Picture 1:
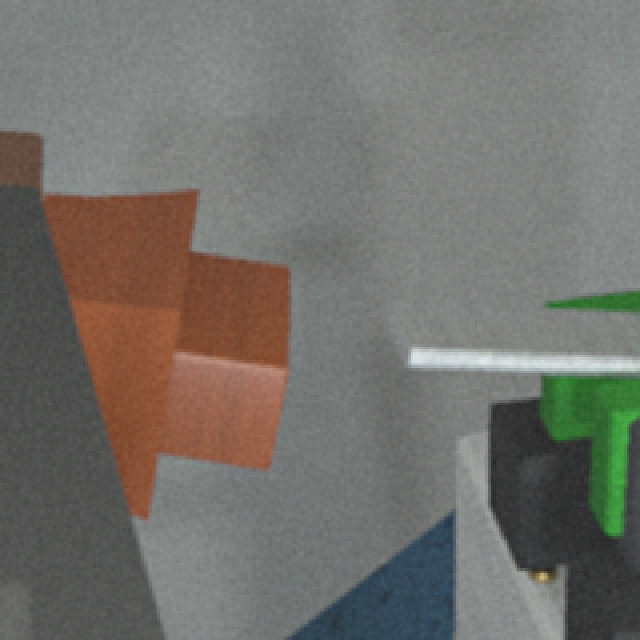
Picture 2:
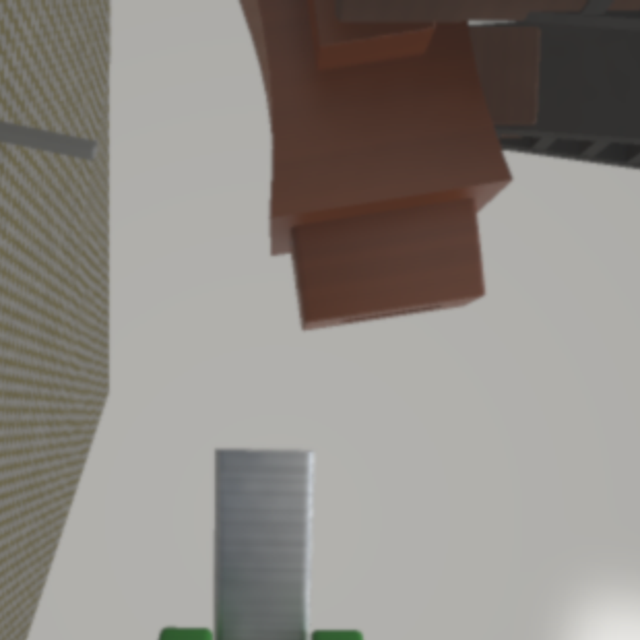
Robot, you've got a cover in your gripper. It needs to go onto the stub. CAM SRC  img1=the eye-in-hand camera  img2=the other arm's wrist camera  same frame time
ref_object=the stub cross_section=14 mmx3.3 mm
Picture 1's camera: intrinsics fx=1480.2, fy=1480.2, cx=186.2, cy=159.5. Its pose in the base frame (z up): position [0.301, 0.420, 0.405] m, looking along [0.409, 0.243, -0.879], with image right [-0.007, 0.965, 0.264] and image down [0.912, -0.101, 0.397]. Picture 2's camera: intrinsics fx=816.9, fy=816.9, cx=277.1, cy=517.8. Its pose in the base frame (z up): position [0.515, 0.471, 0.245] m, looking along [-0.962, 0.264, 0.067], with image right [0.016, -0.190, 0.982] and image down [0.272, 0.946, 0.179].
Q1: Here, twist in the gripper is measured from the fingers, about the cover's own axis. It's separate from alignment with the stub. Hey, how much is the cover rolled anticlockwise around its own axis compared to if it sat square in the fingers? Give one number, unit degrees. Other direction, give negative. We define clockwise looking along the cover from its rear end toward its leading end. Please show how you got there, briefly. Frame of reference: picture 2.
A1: Across its leading end, its midline runs from [302, 327] to [475, 301]
Square in the fingers, that would run from [302, 327] to [475, 301]
So it's rolled about 0°
Answer: 0
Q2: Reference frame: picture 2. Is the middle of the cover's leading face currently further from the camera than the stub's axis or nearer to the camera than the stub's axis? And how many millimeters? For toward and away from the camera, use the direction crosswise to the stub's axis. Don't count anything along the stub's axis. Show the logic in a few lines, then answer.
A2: Picture 2: leading end at [389, 314], stub at [265, 449]
Picture 1: leading end at [280, 364], stub at [397, 333]
Let g be the gap along the axis, d the offset away from picture 2's camera, and s the offset to the right in picture 2
s ≈ 16.9 mm
In picture 2 it looks 19.6 mm out along the axis: 1.0 g + 0.09 d - 0.01 s = 19.6
In picture 1 it looks 4.2 mm across the axis (down is positive): -0.82 d + 0.57 s = 4.2
Solving: g = 19.2 mm, d = 6.6 mm
Answer: 6.6 mm further
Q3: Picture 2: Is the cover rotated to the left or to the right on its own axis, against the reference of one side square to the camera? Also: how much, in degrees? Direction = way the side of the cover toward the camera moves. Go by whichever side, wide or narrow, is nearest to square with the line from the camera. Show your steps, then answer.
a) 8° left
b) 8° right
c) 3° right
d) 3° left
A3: Across its leading end, its midline runs from [302, 327] to [475, 301]
Square to the camera, that would run from [303, 328] to [477, 299]
So it's rolled about 8° to the right
Answer: b
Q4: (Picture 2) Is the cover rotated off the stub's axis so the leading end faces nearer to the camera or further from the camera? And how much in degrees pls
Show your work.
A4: If it were straight, the cover would be seen about 94° from end-on
It's seen about 94° from end-on
Its rear end leans 94 - 94 = 0°
Answer: 0°
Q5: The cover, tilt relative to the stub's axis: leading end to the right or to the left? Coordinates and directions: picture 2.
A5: right
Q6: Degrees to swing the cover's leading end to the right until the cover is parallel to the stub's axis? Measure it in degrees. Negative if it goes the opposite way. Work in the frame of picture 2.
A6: -10
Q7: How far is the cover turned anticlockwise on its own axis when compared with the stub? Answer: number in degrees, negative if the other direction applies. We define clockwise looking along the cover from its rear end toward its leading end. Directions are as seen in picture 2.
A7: -1
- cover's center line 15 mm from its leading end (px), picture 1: [156, 344]
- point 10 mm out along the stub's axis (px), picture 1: [323, 330]
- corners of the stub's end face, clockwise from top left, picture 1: [387, 296], [411, 350], [407, 372], [383, 317]
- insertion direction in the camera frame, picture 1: [0.99, 0.06, 0.13]
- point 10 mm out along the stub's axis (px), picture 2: [266, 377]
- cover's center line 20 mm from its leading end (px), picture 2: [370, 168]
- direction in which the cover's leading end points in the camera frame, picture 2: [0.15, 0.98, 0.15]
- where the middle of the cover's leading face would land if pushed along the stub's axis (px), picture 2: [383, 449]
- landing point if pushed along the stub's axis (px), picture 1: [437, 370]
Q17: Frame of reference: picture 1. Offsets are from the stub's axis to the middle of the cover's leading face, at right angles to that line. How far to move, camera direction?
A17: 17.5 mm away from the camera.
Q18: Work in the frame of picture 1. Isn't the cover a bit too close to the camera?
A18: Yes
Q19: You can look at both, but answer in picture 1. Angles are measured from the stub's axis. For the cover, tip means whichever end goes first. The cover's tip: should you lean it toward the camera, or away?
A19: away
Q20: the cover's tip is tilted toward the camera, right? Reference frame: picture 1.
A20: yes
